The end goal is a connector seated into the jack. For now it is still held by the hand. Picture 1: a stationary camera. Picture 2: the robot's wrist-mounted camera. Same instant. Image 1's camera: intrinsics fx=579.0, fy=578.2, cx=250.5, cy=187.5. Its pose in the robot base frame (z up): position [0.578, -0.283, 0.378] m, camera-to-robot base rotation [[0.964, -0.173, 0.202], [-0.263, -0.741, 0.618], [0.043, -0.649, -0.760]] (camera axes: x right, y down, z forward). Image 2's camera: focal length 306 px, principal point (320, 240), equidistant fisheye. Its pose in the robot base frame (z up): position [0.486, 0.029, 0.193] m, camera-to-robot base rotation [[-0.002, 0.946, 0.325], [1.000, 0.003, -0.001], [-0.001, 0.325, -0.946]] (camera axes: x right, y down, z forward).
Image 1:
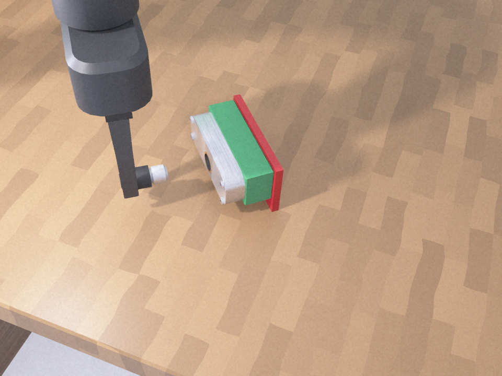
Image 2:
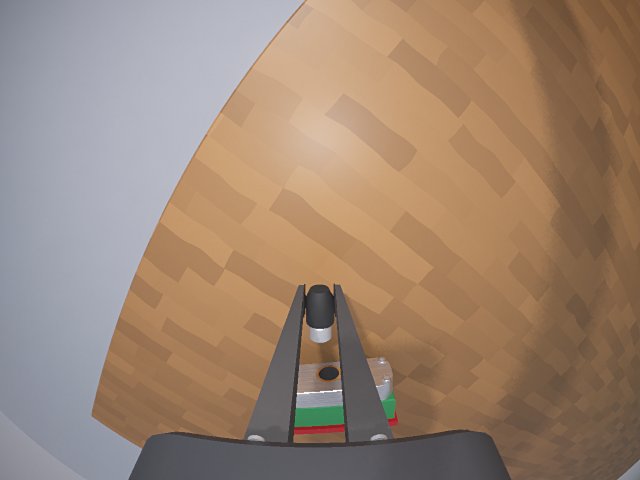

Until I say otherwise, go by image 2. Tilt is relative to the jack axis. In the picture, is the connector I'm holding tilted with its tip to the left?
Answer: Yes

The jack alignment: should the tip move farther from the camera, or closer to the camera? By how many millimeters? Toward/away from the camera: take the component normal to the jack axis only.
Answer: farther, 2.2 mm

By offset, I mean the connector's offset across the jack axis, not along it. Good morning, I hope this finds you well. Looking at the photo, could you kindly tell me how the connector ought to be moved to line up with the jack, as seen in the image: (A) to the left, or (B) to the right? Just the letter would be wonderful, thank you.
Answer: B

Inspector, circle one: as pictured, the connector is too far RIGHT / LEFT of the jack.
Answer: Left
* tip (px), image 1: (167, 172)
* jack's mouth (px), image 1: (207, 162)
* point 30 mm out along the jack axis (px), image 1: (172, 171)
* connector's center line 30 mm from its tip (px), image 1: (129, 179)
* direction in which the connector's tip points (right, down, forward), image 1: [0.96, -0.19, 0.22]
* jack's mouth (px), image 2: (328, 373)
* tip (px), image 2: (320, 338)
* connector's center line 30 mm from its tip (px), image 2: (319, 299)
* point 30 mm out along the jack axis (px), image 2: (324, 341)
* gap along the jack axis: 34.9 mm
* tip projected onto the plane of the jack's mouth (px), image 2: (325, 375)
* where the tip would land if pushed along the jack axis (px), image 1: (208, 162)
